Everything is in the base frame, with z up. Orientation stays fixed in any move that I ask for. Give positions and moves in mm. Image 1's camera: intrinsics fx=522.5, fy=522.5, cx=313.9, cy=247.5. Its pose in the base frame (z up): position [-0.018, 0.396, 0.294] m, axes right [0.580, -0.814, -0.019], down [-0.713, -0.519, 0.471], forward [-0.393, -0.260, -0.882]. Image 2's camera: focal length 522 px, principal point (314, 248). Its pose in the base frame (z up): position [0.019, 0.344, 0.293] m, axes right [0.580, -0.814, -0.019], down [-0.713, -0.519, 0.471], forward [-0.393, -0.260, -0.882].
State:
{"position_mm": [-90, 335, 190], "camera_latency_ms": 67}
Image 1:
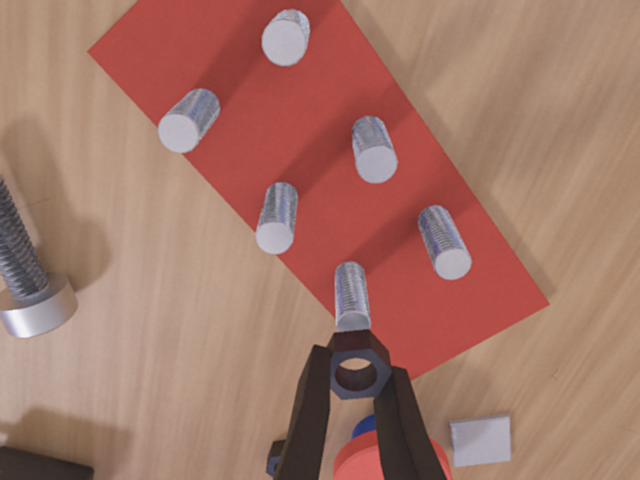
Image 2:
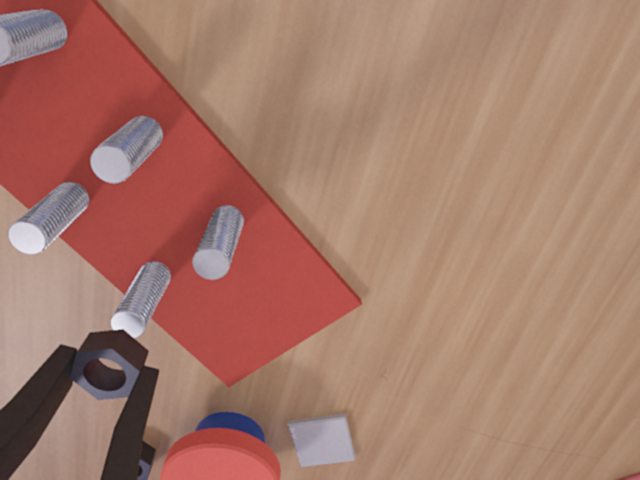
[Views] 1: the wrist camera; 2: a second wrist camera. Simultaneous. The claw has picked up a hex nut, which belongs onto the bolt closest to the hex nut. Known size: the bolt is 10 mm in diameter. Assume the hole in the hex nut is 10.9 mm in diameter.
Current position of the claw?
[-90, 335, 190]
